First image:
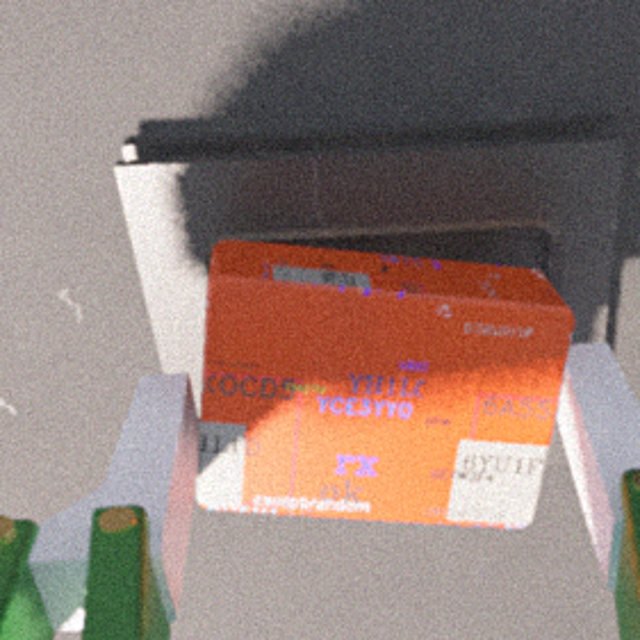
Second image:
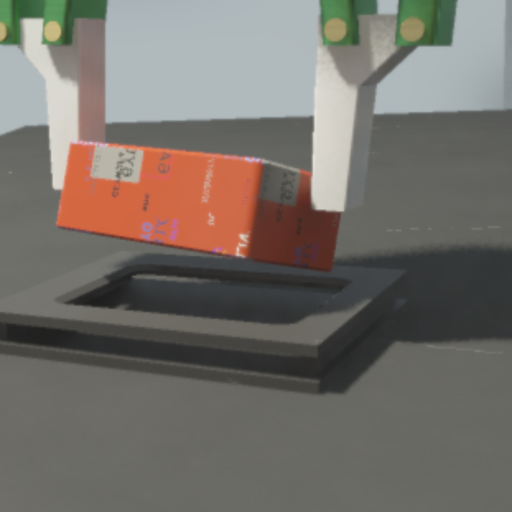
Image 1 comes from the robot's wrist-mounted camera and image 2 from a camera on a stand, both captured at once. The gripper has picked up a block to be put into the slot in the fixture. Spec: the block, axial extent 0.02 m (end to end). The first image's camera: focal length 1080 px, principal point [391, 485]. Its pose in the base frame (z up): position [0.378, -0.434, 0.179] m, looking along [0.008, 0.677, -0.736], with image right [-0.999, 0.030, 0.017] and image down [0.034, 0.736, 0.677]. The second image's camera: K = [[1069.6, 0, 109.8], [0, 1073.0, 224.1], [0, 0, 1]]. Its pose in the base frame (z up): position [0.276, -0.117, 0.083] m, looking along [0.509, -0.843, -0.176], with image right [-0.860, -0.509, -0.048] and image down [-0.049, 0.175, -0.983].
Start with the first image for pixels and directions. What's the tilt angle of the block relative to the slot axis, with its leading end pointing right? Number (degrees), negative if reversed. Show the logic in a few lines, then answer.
Leading end at [370, 363]
20 mm back along its center line: [381, 412]
If it were straight, that would be at [371, 441]
The difference has a component of 10.9 px right
At about 6.68 px/mm, that's 10.9 / 6.68 = 1.6 mm
Its tail end leans asin(1.6 / 20) = 5° that way, so its leading end points left
=> -5
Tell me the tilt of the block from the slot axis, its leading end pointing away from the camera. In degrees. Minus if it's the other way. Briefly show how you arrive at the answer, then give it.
If it were straight, the block would be seen about 36° from end-on
It's seen about 22° from end-on
Its tail end leans 36 - 22 = 14° closer to the camera, so its leading end points farther from the camera
=> 14
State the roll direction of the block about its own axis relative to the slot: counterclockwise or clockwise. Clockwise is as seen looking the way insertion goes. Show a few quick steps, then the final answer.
Across its leading end, its midline runs from [212, 350] to [523, 375]
Matched to the slot, that would run from [213, 378] to [525, 348]
So it's rolled about 11° clockwise
=> Clockwise
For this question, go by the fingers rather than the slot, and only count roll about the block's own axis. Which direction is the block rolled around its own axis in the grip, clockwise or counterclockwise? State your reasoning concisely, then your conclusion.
Across its leading end, its midline runs from [212, 350] to [523, 375]
Square in the fingers, that would run from [213, 377] to [525, 349]
So it's rolled about 11° clockwise
=> Clockwise
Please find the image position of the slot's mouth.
[389, 336]
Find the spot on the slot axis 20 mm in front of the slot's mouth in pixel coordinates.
[391, 409]
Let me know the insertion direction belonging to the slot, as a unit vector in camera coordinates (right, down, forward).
[-0.02, -0.68, 0.74]
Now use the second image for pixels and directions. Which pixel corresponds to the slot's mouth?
[204, 290]
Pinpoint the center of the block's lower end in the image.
[192, 250]
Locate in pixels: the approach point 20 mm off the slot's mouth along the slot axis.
[201, 202]
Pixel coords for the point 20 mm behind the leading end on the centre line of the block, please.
[206, 162]
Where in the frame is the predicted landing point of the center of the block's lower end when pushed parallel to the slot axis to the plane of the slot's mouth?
[193, 288]
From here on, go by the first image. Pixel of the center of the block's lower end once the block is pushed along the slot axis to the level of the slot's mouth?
[370, 332]
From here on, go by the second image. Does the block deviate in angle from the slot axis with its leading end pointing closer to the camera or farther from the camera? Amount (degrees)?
Closer, 11 degrees
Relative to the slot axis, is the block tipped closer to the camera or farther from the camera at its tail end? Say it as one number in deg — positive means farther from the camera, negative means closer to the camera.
11
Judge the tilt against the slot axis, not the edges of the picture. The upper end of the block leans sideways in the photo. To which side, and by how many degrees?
Right, 11°
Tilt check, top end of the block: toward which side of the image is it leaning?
Right
